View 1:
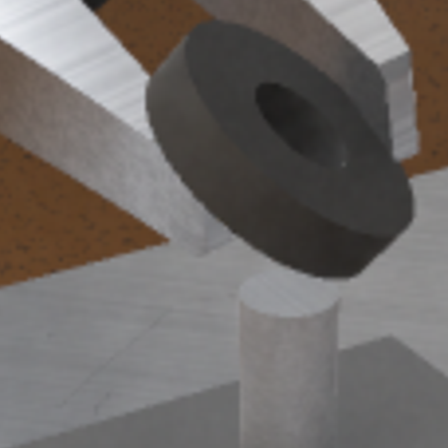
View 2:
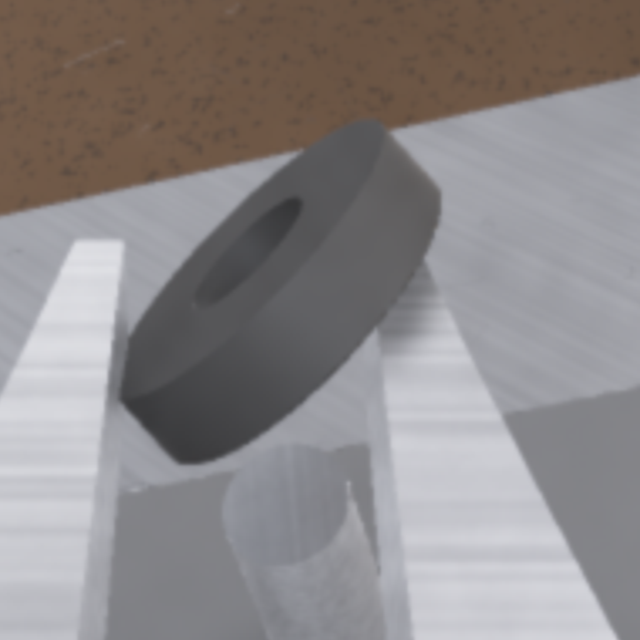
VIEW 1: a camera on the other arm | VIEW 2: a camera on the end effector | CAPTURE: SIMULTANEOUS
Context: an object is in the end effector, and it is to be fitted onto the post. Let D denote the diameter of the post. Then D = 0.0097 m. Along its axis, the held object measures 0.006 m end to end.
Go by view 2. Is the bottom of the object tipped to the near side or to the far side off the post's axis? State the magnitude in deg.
32.4° to the near side
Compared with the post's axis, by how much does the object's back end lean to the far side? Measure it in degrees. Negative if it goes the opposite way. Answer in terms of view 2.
+32.4
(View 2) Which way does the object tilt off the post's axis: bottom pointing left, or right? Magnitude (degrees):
22.7° right
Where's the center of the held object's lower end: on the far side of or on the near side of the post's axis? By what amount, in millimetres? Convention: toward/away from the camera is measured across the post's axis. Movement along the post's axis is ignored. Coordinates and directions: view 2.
2 mm to the far side
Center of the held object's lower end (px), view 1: (257, 171)
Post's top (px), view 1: (288, 292)
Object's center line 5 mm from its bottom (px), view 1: (292, 134)
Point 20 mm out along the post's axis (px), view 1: (290, 102)
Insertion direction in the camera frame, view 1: [0.08, 0.88, 0.46]
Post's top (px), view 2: (285, 502)
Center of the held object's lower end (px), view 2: (306, 317)
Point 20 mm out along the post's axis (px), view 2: (220, 326)
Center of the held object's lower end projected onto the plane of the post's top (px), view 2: (351, 451)
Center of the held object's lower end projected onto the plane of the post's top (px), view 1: (257, 319)
